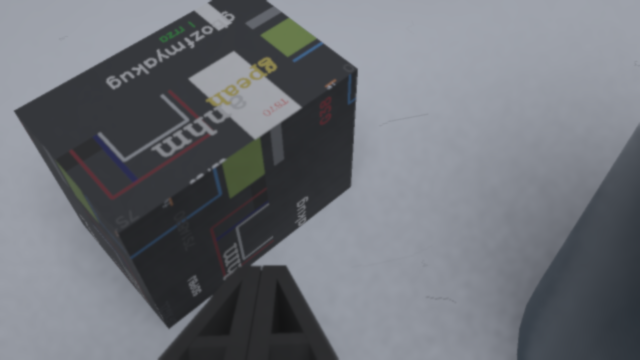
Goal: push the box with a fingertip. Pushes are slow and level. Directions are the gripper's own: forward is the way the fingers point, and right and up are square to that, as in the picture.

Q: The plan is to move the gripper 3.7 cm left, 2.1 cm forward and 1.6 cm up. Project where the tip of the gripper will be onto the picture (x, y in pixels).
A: (99, 195)

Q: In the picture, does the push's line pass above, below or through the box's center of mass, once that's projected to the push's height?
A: Below it

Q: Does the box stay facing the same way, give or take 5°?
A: No

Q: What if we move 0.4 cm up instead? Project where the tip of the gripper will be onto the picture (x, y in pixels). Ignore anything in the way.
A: (263, 282)

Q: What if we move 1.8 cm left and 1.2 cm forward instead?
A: (182, 274)

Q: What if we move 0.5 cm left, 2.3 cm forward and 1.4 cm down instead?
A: (253, 308)

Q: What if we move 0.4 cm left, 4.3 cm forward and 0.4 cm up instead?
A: (256, 205)

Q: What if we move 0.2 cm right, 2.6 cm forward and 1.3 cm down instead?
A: (283, 297)
